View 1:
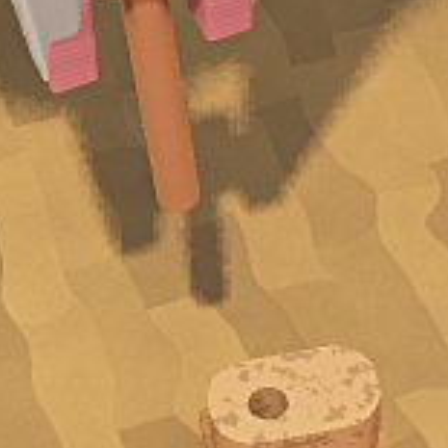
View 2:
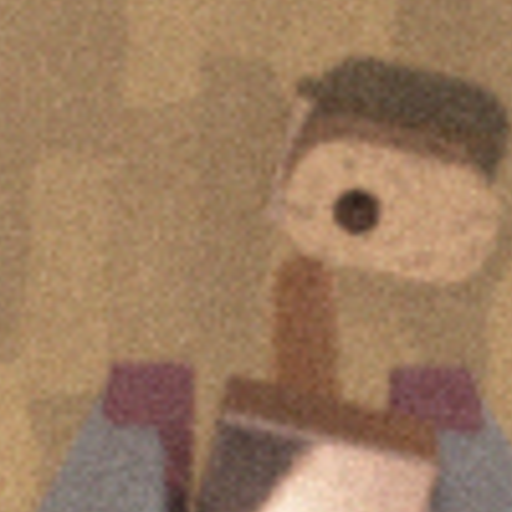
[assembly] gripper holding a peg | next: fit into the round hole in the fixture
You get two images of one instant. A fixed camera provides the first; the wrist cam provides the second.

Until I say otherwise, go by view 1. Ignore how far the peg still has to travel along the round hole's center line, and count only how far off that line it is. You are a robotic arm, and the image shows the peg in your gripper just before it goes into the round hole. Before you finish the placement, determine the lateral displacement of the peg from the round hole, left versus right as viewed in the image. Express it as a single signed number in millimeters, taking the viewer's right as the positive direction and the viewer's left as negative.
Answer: -14.1 mm

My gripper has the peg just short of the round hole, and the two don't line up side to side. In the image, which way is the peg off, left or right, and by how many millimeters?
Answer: Left, 14.1 mm

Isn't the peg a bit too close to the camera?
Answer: No

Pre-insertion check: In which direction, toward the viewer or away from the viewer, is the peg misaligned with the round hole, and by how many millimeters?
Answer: Away from the viewer, 5.8 mm

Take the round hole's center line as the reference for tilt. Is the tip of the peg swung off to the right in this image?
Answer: Yes.

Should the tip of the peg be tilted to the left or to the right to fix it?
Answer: The tip should be tilted to the left.

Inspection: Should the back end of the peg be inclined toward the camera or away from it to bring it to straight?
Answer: The back end should be inclined 3° toward the camera.

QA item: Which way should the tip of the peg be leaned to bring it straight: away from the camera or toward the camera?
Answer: The tip should be leaned 3° away from the camera.

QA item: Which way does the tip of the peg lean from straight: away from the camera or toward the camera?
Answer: The tip leans 3° toward the camera.
